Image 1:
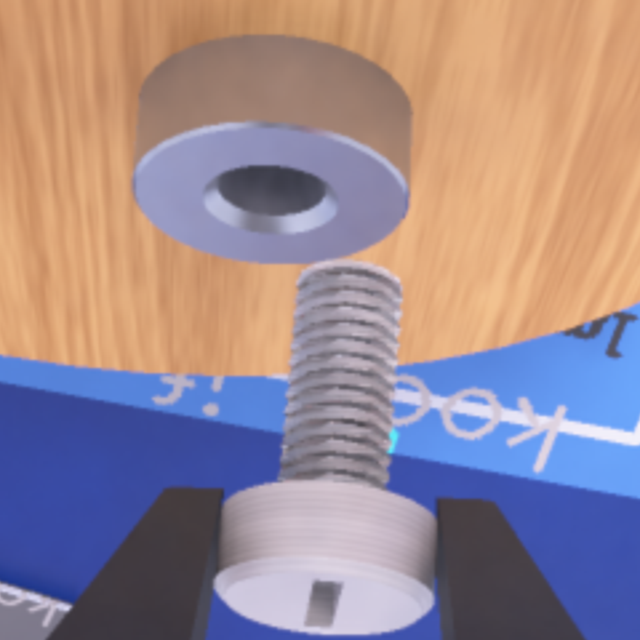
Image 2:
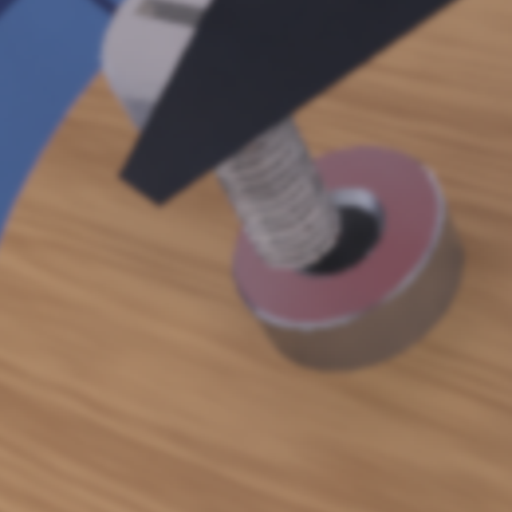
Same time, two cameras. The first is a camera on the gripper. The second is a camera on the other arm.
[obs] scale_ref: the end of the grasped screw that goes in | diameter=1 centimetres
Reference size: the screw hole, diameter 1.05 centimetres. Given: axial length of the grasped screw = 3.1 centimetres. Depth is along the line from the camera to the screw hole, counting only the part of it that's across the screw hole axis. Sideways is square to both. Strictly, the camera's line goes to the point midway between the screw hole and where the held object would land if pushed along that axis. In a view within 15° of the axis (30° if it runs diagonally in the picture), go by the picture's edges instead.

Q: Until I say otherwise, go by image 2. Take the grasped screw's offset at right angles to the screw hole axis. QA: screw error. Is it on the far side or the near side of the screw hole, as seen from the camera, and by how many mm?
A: Near side, 8.3 mm
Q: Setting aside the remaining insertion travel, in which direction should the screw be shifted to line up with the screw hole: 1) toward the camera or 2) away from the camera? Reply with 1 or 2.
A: 2
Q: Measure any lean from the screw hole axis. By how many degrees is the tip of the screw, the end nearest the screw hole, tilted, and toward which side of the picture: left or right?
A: 2° to the left
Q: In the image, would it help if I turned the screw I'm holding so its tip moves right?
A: Yes
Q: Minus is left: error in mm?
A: -3.6 mm
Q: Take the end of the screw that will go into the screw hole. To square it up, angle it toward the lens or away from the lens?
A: Away from the lens
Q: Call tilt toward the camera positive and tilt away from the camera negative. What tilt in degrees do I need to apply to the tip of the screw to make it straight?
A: -2°
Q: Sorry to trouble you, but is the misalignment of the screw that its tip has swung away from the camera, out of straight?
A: No
